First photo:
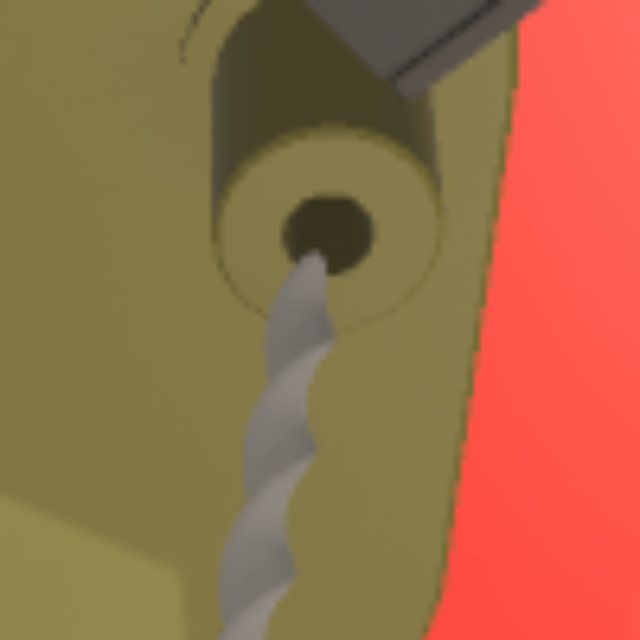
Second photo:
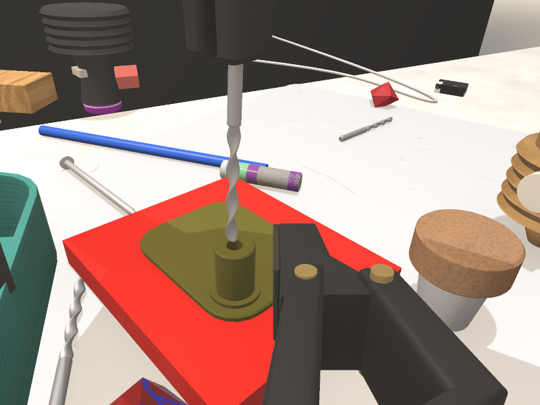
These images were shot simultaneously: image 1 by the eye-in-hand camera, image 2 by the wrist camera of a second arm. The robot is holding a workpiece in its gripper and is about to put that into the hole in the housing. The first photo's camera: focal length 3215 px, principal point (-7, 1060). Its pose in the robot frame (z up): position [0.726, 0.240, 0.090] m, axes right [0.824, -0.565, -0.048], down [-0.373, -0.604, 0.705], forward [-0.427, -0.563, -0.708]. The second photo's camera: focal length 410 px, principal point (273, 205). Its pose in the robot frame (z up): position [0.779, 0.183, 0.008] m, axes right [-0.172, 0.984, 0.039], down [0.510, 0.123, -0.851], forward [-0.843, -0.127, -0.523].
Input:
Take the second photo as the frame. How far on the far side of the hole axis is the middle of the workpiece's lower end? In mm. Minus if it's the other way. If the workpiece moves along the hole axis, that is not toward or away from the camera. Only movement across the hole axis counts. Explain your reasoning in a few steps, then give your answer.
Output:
The second photo: leading end at (231, 239), hole at (234, 245)
The first photo: leading end at (310, 280), hole at (328, 235)
Let g be the gap along the axis, d the offset away from the second photo's camera, and s the offset to the right in the second photo
s ≈ -1.1 mm
In the second photo it looks 1.8 mm out along the axis: 0.8 g + 0.6 d = 1.8
In the first photo it looks -1.1 mm across the axis (right is positive): -0.73 d - 0.68 s = -1.1
Solving: g = 0.4 mm, d = 2.5 mm
Answer: 2.5
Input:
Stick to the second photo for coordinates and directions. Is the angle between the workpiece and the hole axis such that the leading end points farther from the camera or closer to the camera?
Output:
Closer
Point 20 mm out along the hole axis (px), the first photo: (338, 439)
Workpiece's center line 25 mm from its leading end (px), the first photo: (257, 573)
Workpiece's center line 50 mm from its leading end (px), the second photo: (235, 70)
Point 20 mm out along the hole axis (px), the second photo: (234, 187)
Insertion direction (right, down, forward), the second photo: [-0.04, 0.85, 0.52]
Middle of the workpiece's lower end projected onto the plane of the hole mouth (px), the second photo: (231, 240)
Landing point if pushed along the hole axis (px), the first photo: (310, 277)
